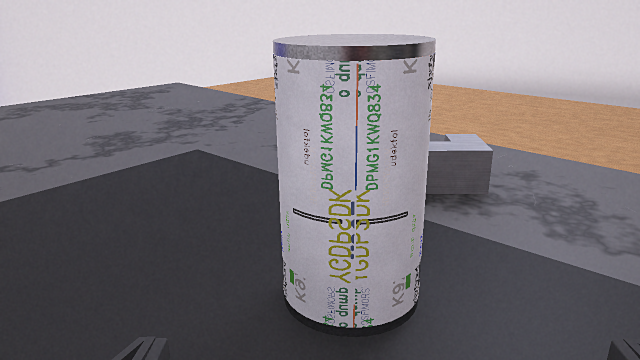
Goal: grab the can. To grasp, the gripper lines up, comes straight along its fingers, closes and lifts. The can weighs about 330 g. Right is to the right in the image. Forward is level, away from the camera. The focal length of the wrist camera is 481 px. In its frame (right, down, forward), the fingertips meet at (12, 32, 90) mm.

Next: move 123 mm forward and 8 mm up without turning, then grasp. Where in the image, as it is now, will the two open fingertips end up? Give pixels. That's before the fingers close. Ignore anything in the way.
(253, 136) and (447, 134)

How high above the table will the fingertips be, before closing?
83 mm

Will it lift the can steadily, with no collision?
Yes
